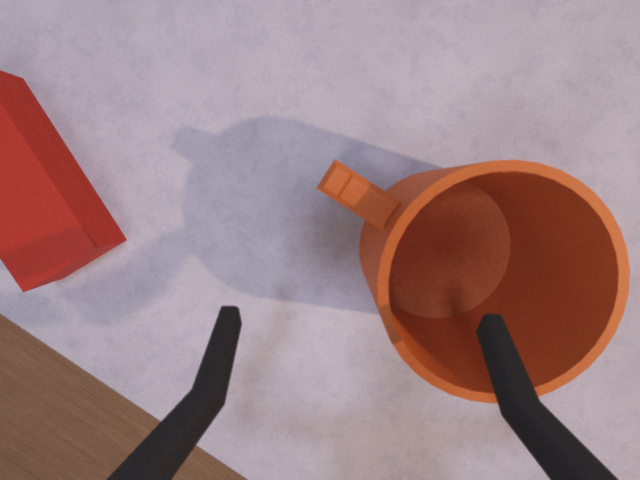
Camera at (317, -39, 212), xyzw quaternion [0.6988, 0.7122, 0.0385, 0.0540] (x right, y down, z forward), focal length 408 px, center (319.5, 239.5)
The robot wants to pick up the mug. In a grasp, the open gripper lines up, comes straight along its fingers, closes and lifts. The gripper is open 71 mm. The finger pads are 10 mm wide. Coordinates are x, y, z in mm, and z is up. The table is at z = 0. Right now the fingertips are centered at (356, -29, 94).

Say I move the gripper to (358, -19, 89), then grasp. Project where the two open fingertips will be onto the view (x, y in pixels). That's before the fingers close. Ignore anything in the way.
(275, 315) and (505, 322)

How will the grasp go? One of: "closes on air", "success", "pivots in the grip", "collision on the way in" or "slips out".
closes on air

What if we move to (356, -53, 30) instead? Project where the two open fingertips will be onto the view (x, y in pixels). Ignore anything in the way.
(217, 270) and (374, 275)

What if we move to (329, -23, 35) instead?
(282, 211) and (447, 216)

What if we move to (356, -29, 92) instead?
(242, 313) and (476, 321)
